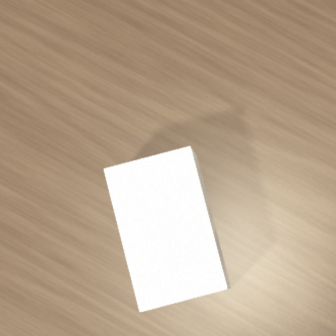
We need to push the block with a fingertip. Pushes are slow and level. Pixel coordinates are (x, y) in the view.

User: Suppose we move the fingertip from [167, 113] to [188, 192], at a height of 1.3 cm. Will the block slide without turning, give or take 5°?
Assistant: No.
